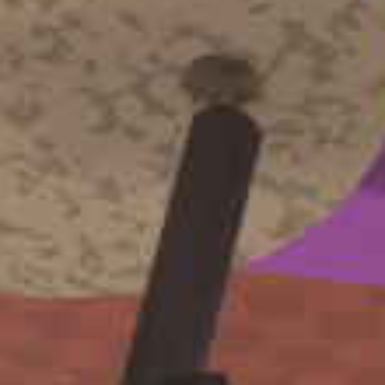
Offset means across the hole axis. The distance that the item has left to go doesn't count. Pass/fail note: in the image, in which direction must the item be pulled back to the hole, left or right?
Left
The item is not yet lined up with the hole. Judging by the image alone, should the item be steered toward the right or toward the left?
Toward the left
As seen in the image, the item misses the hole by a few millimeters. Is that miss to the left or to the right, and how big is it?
To the right, 1.1 mm
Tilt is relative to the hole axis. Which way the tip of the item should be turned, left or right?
It should be turned to the left.
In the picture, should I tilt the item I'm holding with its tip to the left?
Yes
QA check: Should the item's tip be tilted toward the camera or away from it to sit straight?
The tip should be tilted 2° away from the camera.
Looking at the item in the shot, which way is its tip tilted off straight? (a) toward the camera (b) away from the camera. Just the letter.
a
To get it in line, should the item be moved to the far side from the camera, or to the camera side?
To the far side from the camera, 0.8 mm.
